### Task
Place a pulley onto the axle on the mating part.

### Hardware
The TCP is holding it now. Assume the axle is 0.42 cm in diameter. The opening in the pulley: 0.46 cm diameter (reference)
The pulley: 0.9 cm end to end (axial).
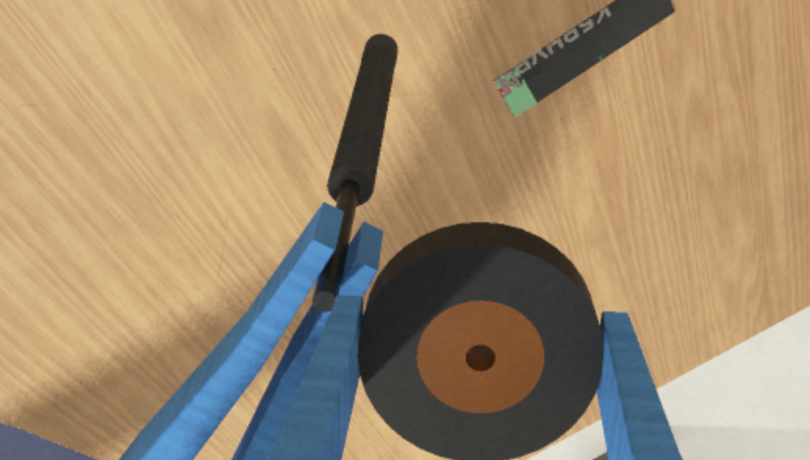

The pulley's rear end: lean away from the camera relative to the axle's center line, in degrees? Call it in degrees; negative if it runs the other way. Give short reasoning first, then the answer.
Leading end at (479, 326)
10 mm back along its center line: (480, 361)
If it were straight, that would be at (481, 368)
The difference has a component of 6.5 px nearer to the camera
At about 5.27 px/mm, that's 6.5 / 5.27 = 1.2 mm
Its rear end leans asin(1.2 / 10) = 7° that way, so its leading end points further from the camera
=> -7
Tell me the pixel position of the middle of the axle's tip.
(324, 301)
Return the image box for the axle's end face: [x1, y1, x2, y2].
[312, 291, 337, 311]
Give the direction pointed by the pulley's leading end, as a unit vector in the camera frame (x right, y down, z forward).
[0.01, -0.26, 0.97]
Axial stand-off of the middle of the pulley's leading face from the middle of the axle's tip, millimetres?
4.2 mm
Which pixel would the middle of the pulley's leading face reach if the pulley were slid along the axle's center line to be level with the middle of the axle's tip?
(478, 310)
